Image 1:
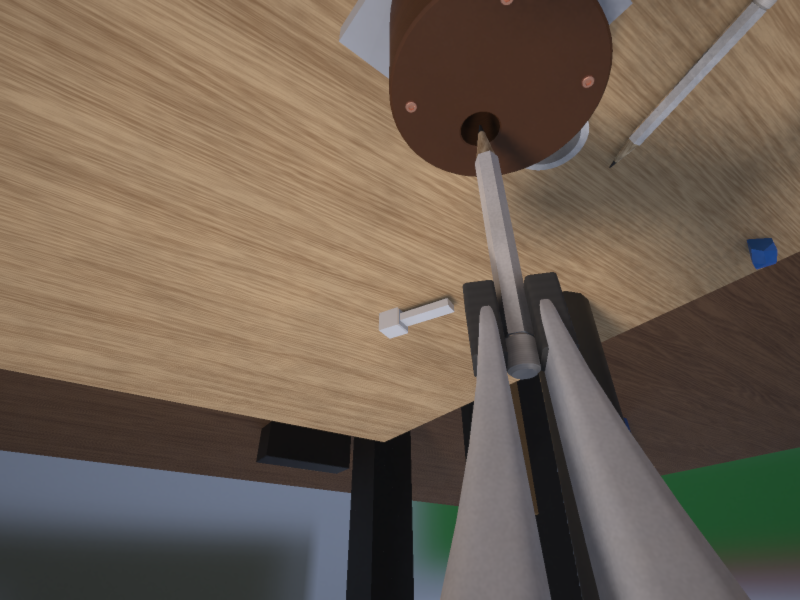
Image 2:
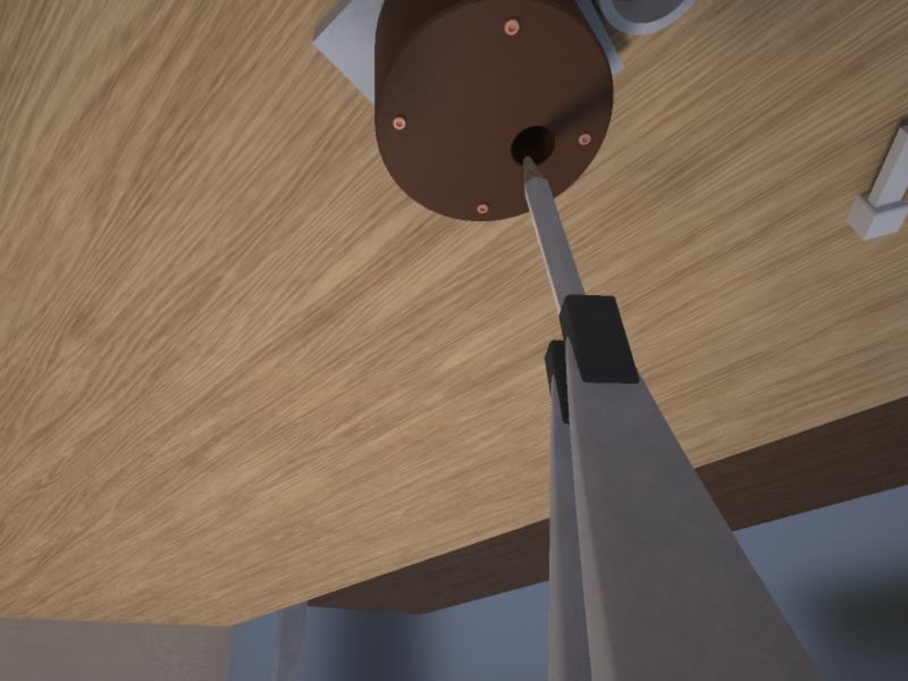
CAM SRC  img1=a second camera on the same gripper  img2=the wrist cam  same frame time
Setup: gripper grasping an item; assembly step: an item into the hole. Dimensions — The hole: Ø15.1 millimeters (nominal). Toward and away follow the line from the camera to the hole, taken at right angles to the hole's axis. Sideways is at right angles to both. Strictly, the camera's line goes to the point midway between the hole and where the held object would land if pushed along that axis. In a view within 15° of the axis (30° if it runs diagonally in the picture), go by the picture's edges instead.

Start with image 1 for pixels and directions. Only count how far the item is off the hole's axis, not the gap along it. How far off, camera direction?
3.3 mm too close to the camera.
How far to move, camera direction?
3.3 mm away from the camera.
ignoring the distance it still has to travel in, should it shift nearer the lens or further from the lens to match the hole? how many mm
further from the lens, 3.3 mm
